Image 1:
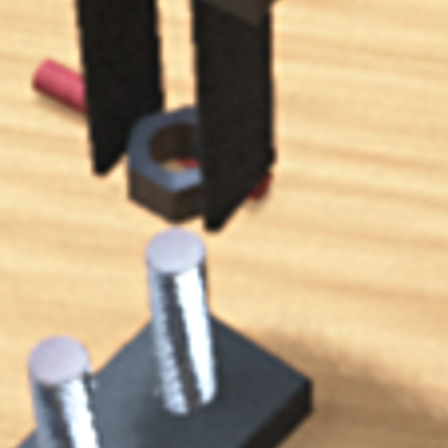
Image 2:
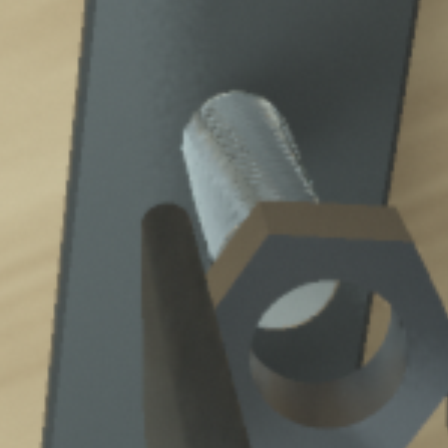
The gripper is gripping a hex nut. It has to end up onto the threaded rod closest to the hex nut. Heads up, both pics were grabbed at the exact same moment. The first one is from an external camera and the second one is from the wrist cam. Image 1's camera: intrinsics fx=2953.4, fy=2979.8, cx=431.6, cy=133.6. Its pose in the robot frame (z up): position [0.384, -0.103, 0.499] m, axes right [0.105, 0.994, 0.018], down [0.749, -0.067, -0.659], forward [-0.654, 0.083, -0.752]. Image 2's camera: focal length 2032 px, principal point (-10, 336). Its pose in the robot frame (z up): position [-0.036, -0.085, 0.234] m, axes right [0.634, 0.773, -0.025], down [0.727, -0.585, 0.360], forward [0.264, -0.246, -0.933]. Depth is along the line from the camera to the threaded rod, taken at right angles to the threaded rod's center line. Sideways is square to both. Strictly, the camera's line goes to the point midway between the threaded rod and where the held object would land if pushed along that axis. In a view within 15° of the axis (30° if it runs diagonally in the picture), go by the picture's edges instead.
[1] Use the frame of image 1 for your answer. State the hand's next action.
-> Swing the hex nut's back end 2° toward the camera, pivoting on its leading end. Shift the hex nut 2.5 mm left and 1.3 mm toward the camera. Then slide it straight on.
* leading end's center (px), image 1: (183, 184)
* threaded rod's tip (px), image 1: (175, 250)
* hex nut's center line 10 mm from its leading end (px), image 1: (181, 147)
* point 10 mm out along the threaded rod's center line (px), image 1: (172, 216)
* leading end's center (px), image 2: (315, 313)
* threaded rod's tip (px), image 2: (278, 272)
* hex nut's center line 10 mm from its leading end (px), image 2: (328, 354)
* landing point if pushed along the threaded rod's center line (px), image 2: (291, 245)
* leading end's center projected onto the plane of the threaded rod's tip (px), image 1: (187, 244)
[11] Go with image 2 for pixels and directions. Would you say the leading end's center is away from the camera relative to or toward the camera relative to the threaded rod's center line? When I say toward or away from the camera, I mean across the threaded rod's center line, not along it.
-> toward
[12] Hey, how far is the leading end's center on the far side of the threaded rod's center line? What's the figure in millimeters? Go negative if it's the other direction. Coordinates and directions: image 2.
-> -2.0
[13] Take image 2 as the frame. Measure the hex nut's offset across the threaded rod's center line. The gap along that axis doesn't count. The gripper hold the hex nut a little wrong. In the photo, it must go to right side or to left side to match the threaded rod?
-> Left side
